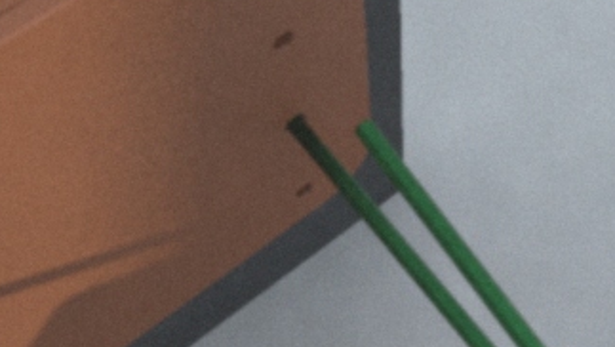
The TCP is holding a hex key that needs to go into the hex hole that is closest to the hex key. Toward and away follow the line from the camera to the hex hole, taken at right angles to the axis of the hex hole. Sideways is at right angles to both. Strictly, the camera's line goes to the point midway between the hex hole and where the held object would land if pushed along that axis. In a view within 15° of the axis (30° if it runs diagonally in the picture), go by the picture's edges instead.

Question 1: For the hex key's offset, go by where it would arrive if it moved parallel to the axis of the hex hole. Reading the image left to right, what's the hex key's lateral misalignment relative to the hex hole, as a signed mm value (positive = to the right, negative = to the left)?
+0.7 mm
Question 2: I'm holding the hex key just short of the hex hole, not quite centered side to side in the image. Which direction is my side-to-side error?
Rightward.
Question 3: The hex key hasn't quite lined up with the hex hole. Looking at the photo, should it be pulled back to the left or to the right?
It should be pulled back to the left.
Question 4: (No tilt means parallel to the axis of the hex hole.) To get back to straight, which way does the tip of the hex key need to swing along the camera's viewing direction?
Away from the camera
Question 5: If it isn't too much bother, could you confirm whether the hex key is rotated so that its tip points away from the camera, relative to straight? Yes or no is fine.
No
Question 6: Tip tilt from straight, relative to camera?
10° toward the camera.
